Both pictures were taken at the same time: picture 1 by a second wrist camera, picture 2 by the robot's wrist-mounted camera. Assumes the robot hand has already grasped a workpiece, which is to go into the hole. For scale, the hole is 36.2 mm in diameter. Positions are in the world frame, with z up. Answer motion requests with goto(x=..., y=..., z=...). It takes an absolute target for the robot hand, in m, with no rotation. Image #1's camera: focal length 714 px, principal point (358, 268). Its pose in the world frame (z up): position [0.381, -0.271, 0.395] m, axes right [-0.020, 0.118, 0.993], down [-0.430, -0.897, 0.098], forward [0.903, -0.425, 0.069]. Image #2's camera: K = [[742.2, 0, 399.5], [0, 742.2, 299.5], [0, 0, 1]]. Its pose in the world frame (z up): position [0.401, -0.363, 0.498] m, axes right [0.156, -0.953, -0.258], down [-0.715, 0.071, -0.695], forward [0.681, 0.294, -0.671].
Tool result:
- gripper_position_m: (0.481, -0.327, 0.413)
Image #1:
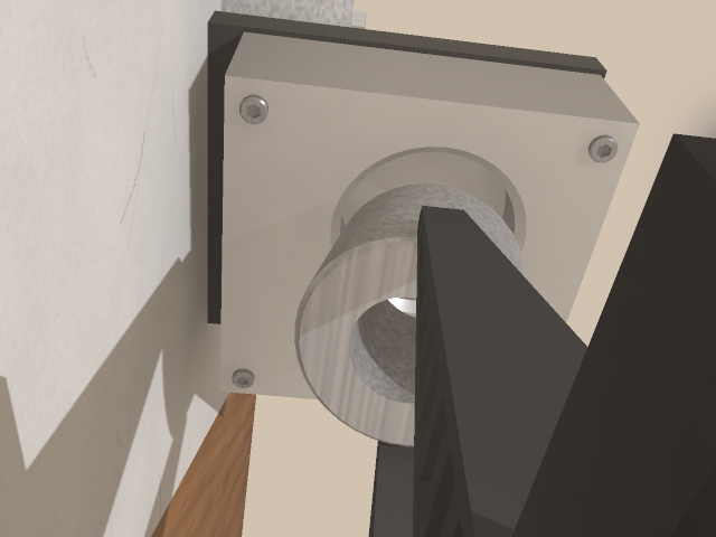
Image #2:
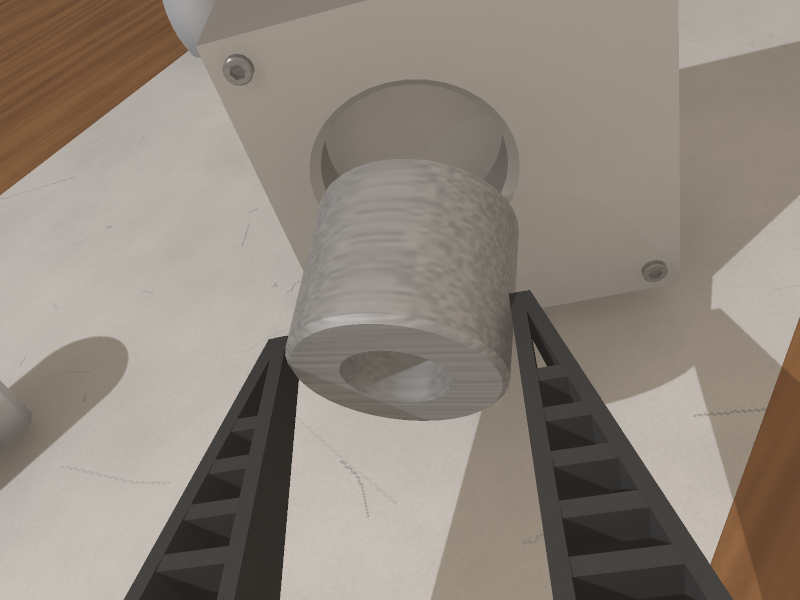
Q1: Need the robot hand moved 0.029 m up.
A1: goto(x=0.481, y=-0.327, z=0.442)
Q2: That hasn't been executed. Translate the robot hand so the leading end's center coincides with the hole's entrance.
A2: goto(x=0.495, y=-0.325, z=0.414)
